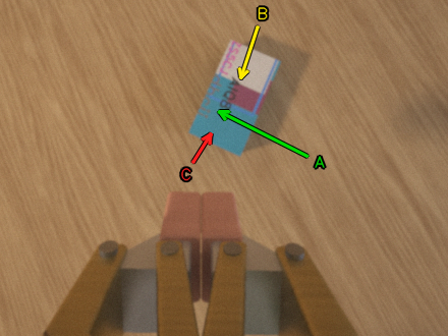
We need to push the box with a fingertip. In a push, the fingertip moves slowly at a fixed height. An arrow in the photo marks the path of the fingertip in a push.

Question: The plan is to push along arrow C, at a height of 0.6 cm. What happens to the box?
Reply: It slides along with almost no turn.
